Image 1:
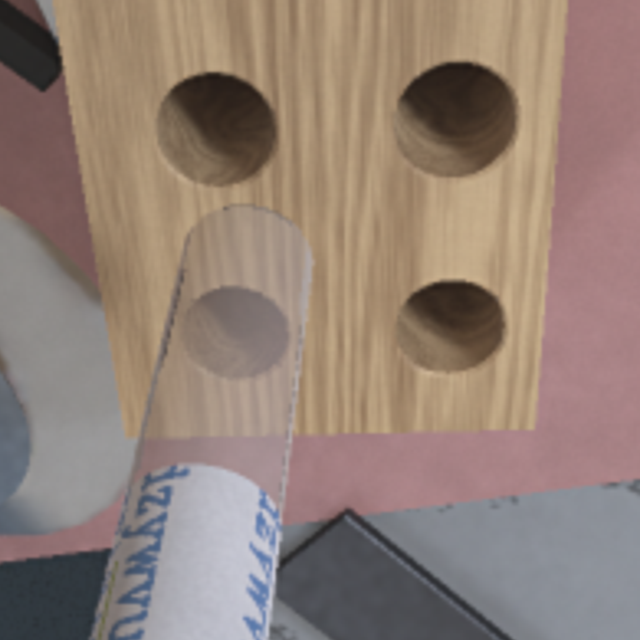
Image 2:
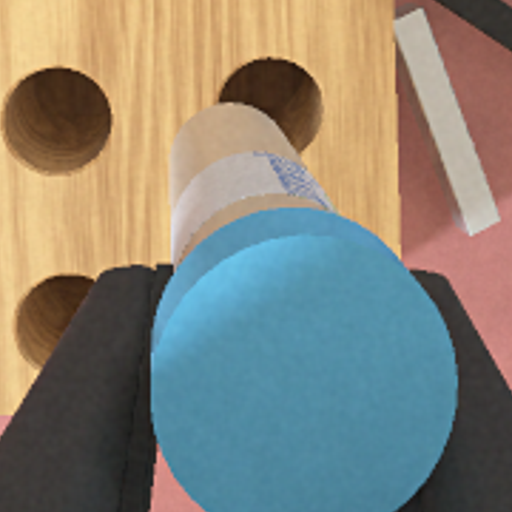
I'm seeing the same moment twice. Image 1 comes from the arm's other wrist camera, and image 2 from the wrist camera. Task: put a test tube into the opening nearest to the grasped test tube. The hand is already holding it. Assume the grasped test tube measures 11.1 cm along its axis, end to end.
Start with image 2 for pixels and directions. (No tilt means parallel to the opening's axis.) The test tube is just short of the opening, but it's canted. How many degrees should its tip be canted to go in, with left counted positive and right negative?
-3°

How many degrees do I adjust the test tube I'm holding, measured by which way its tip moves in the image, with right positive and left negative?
3°

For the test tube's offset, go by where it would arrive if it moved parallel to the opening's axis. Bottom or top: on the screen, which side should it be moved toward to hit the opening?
bottom

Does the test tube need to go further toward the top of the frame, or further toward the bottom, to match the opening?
Further toward the bottom

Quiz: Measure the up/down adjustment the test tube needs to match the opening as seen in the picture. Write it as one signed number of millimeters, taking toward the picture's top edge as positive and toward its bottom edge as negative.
-1.0 mm

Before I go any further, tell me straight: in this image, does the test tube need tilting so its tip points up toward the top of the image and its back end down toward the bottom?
Yes

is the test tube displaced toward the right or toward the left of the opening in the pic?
toward the left

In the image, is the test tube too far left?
Yes

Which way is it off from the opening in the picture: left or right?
Left
